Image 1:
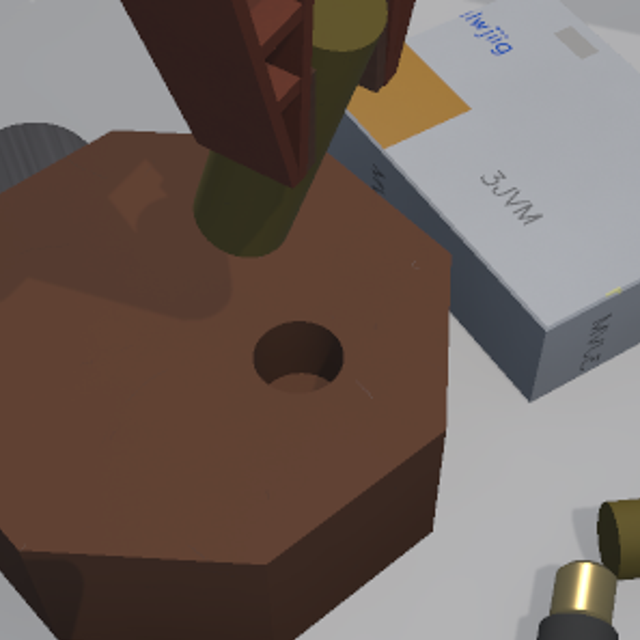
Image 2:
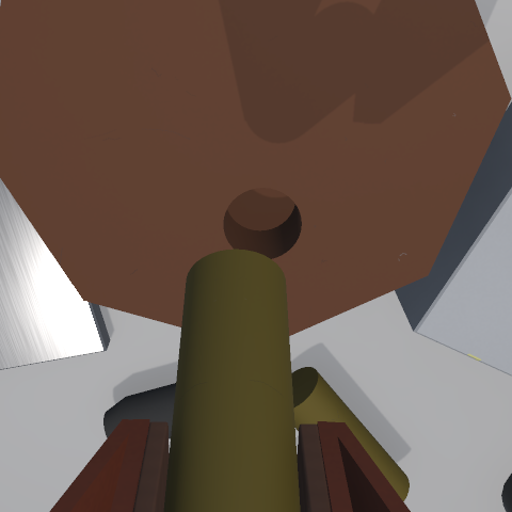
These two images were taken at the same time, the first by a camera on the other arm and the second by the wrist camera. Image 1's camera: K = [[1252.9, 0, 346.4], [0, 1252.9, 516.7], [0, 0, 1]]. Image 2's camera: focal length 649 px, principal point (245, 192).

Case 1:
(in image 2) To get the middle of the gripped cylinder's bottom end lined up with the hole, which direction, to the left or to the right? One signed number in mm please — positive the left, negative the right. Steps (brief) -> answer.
Tip at (236, 285), hole at (262, 224)
Gap along the axis ≈ 40.0 mm
Pushed straight in, it lands at (237, 198)
Its miss has a component of 24.2 px to the left
Scale that way ≈ 4.48 px/mm
Offset = 24.2 / 4.48 = 5.4 mm
=> -5.4

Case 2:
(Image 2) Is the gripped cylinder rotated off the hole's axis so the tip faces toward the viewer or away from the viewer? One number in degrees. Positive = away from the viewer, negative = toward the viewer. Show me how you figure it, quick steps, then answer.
If it were straight, the gripped cylinder would be seen about 28° from end-on
It's seen about 48° from end-on
Its rear end leans 48 - 28 = 20° away from the viewer, so its tip points toward the viewer
=> -20

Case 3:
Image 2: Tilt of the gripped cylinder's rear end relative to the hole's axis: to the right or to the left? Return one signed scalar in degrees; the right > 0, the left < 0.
-1

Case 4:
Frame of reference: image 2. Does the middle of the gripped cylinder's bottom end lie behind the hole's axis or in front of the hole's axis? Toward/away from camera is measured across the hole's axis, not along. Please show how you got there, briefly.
Image 2: tip at (236, 285), hole at (262, 224)
Image 1: tip at (242, 214), hole at (298, 356)
Let g be the gap along the axis, d the offset away from image 2's camera, and s the offset to the right in image 2
s ≈ -5.4 mm
In image 2 it looks 9.5 mm out along the axis: 0.39 g + 0.92 d + 0.04 s = 9.5
In image 1 it looks 23.7 mm out along the axis: 0.62 g - 0.41 d + 0.67 s = 23.7
Solving: g = 39.9 mm, d = -6.3 mm
=> In front
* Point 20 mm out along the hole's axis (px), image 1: (295, 287)
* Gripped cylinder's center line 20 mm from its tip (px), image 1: (270, 141)
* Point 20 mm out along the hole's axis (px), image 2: (265, 264)
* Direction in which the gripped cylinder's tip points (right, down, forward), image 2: [0.00, -0.64, 0.77]
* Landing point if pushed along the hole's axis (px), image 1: (255, 363)

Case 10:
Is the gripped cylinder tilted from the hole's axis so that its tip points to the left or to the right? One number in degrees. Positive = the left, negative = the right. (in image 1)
+16

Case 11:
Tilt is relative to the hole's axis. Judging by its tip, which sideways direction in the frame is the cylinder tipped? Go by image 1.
Left

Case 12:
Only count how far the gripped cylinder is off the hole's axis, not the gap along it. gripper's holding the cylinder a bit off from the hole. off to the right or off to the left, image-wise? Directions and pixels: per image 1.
to the left

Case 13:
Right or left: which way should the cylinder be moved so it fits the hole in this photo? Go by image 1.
right
